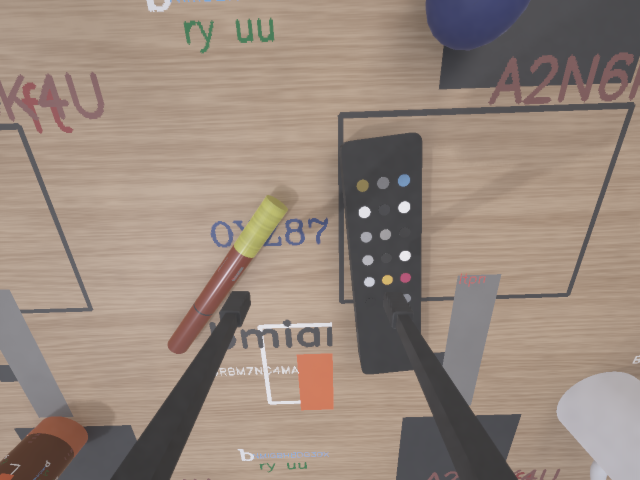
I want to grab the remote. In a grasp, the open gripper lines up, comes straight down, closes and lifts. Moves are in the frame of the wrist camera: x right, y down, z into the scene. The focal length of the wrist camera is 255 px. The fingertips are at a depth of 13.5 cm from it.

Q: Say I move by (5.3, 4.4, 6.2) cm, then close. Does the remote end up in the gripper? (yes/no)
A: yes

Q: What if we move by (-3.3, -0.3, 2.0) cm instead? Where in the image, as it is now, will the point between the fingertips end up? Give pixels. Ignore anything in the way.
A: (262, 286)

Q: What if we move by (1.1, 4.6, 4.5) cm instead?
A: (333, 349)

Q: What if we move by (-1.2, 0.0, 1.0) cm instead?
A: (296, 294)

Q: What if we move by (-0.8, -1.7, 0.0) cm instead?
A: (301, 265)
